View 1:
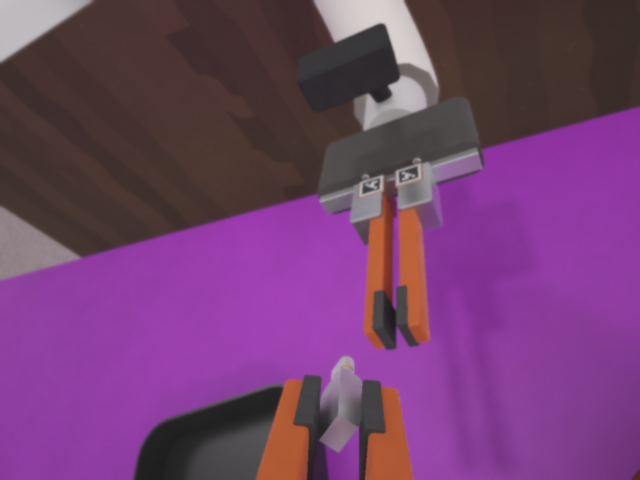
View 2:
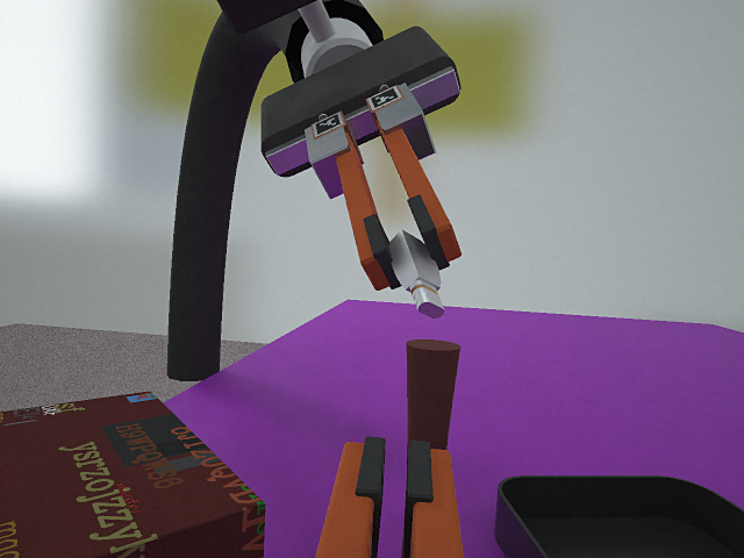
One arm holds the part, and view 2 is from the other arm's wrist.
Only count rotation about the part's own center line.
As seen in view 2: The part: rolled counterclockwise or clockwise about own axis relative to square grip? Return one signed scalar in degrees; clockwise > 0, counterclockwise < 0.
-30

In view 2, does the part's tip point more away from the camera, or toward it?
toward

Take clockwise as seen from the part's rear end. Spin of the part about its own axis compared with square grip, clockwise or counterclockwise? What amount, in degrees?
30 degrees clockwise
